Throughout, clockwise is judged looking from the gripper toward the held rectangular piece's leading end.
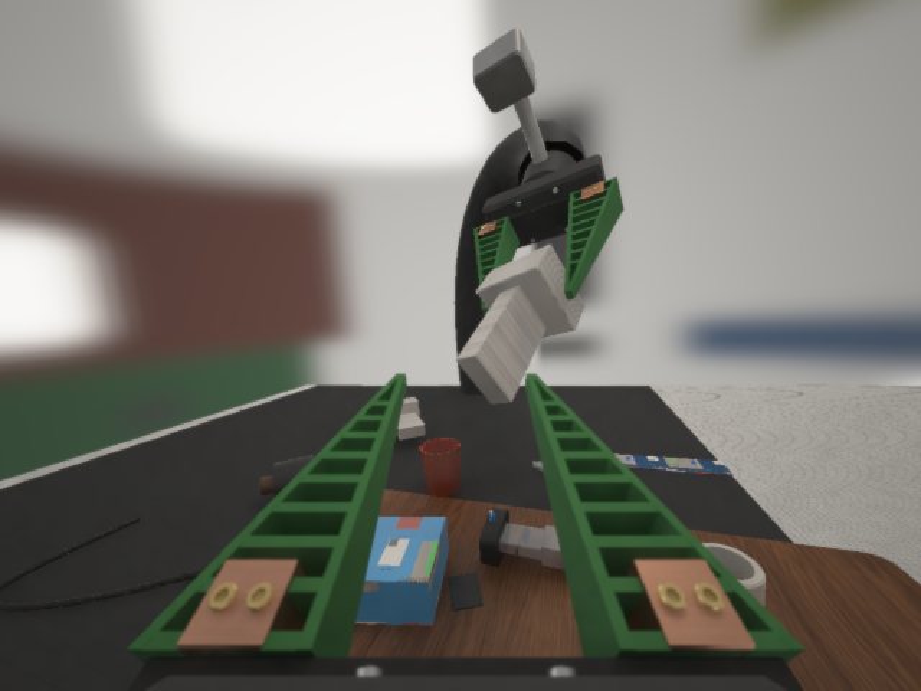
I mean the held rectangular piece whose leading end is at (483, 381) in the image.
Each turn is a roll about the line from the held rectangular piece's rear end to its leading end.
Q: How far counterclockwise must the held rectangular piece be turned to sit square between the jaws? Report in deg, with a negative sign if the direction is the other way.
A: +11.1
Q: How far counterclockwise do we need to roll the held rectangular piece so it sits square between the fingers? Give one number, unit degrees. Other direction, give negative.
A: +11.1
